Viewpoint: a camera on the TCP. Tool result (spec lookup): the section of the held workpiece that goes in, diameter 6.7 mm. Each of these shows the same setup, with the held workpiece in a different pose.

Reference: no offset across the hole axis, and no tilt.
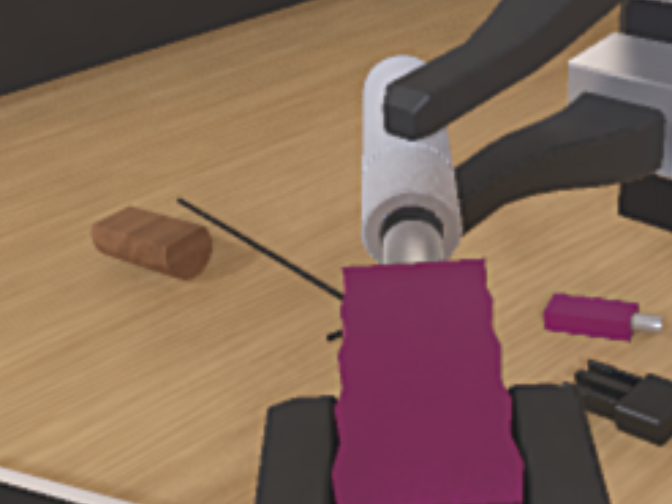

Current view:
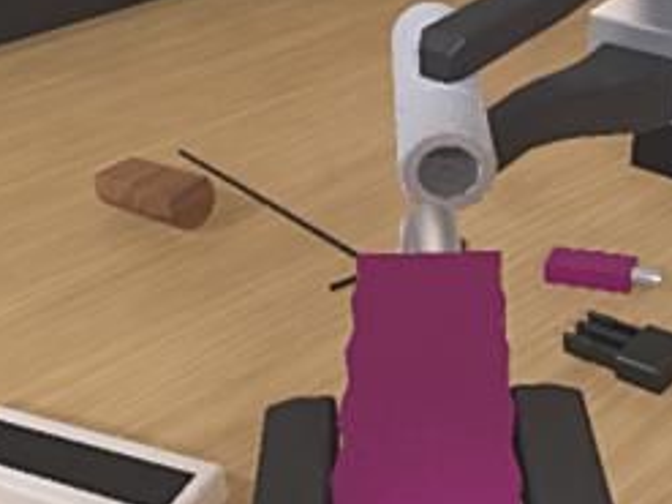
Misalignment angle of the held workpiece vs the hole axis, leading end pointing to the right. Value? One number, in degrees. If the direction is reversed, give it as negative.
3
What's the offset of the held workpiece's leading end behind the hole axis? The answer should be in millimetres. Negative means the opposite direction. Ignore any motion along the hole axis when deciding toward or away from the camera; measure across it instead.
1.5
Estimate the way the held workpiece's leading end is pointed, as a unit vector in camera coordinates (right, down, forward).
[0.06, -0.54, 0.84]

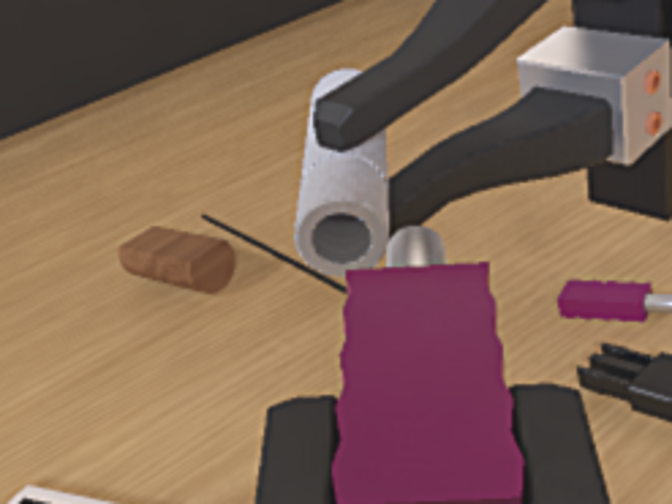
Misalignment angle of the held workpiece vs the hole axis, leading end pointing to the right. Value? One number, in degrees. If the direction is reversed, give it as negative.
1
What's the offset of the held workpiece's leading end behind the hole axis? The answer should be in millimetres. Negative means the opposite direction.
-3.8
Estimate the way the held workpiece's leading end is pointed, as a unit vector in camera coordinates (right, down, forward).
[0.02, -0.45, 0.89]
